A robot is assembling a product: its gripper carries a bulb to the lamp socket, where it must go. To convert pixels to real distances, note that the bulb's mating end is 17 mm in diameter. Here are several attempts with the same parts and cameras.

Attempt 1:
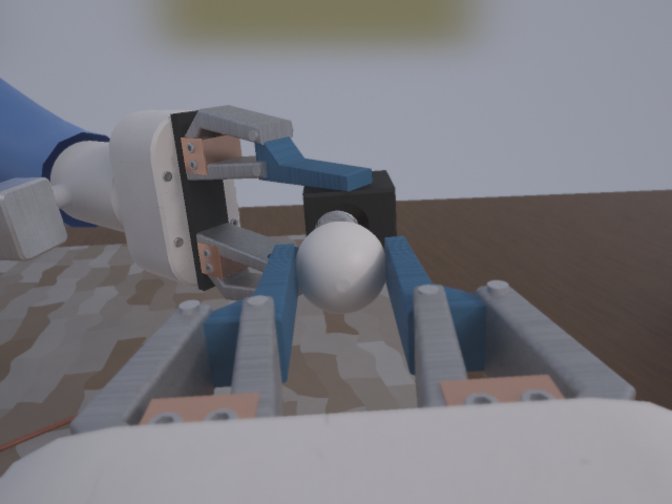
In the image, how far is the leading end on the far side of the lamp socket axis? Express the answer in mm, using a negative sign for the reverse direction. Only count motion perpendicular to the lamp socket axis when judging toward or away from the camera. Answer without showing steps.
-2.9
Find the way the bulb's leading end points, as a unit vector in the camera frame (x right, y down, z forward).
[-0.03, -0.33, 0.94]

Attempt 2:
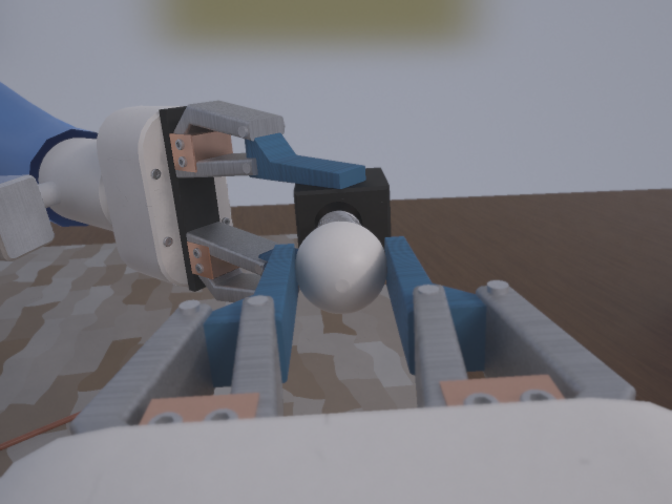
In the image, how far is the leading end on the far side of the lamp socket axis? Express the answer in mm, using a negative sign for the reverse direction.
0.0
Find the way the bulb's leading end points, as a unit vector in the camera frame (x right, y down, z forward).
[-0.01, -0.33, 0.94]

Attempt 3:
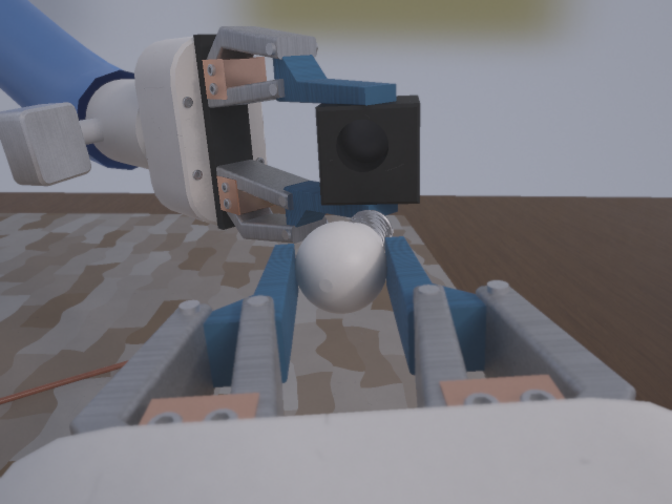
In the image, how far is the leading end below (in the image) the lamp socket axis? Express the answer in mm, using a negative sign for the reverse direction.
29.8
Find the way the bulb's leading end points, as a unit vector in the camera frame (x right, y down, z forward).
[0.32, -0.34, 0.89]

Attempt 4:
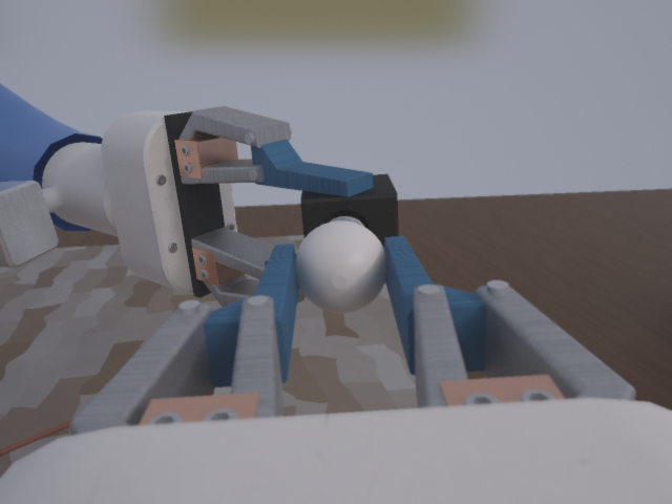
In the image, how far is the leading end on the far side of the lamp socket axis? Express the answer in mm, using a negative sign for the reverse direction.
-0.3
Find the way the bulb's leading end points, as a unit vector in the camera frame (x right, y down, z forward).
[0.06, -0.27, 0.96]
